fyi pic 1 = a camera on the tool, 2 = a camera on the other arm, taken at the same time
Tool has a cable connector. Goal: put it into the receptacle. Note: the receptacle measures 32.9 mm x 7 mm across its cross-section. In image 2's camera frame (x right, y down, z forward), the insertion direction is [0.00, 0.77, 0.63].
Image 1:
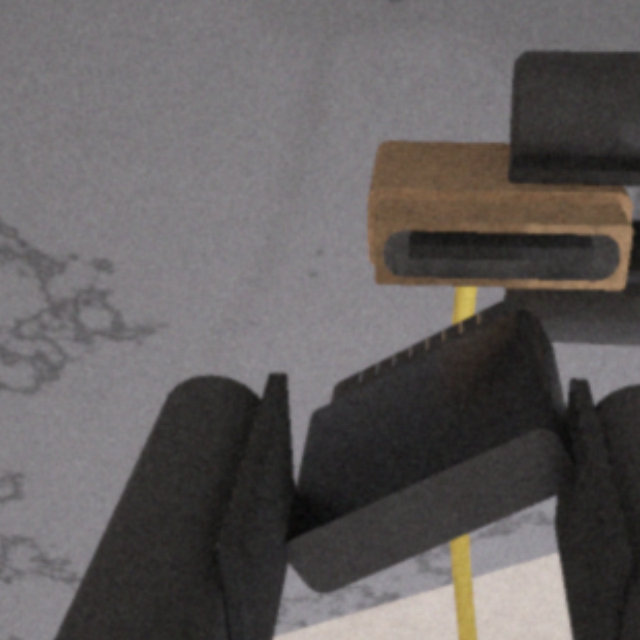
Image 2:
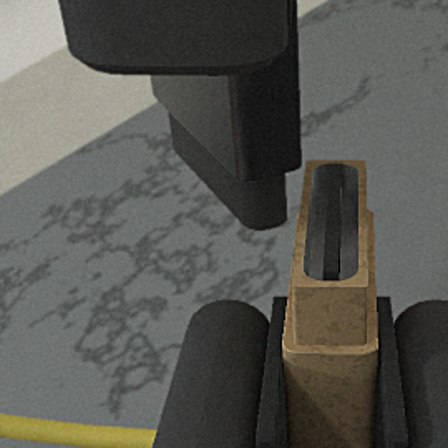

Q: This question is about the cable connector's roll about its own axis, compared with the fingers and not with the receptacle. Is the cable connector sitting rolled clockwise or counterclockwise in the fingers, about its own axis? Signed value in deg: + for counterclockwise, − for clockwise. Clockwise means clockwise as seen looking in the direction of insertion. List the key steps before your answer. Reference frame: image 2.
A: Across its leading end, its midline runs from (205, 186) to (246, 176)
Square in the fingers, that would run from (204, 181) to (247, 181)
So it's rolled about 30° counterclockwise
Answer: 30
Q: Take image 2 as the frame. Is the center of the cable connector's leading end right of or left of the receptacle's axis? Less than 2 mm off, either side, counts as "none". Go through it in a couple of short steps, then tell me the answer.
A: Leading end at (226, 181), receptacle at (333, 215)
Gap along the axis ≈ 0.1 mm
Pushed straight in, it lands at (226, 182)
Its miss has a component of 105.0 px left
Scale that way ≈ 6.99 px/mm
Offset = 105.0 / 6.99 = 15.0 mm
Answer: Left
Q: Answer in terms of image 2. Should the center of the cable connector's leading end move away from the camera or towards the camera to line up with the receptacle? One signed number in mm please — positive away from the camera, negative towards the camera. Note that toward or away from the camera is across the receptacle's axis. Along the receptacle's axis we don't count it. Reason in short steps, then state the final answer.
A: Image 2: leading end at (226, 181), receptacle at (333, 215)
Image 1: leading end at (429, 358), receptacle at (501, 256)
Let g be the gap along the axis, d the offset away from image 2's camera, and s the offset to the right in image 2
s ≈ -15.0 mm
In image 2 it looks 5.0 mm out along the axis: 0.88 g + 0.48 d + 0.04 s = 5.0
In image 1 it looks -12.5 mm across the axis (right is positive): -1.0 d + 0.08 s = -12.5
Solving: g = 0.2 mm, d = 11.3 mm
Answer: -11.3
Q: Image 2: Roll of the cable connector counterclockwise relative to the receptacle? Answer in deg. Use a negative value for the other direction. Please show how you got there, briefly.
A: Across its leading end, its midline runs from (205, 186) to (246, 176)
Matched to the receptacle, that would run from (204, 181) to (247, 181)
So it's rolled about 30° counterclockwise
Answer: 30
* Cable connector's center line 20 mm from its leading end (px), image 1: (428, 430)
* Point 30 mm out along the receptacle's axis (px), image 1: (515, 358)
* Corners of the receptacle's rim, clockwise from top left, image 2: (313, 163), (358, 163), (358, 281), (301, 280)
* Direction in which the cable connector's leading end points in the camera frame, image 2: [0.00, 0.77, 0.63]
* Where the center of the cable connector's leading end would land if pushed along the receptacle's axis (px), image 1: (429, 357)
